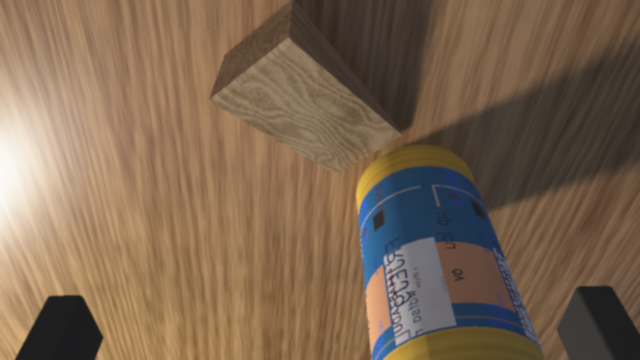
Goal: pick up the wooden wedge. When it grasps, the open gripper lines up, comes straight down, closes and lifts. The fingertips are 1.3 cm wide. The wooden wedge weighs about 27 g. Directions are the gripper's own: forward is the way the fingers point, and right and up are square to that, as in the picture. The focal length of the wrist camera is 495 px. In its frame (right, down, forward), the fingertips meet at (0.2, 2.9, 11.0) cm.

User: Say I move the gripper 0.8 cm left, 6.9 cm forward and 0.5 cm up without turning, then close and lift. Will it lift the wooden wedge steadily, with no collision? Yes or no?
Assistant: No

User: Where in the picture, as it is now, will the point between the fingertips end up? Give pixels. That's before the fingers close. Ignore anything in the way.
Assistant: (299, 127)

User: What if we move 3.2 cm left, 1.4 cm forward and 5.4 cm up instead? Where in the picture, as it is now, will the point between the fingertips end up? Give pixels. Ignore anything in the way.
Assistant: (142, 62)

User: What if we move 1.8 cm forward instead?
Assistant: (327, 253)
